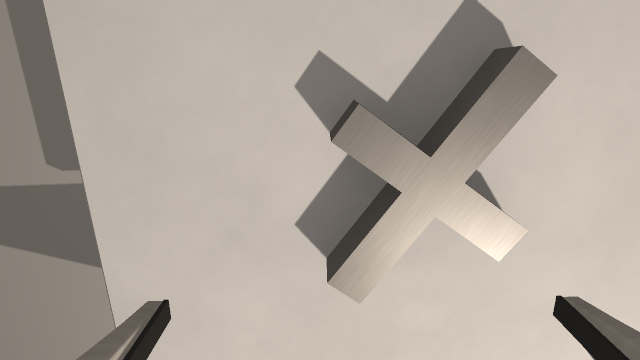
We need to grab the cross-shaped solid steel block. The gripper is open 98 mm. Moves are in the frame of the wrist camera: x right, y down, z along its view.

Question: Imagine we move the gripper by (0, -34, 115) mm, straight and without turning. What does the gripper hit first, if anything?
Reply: The cross-shaped solid steel block
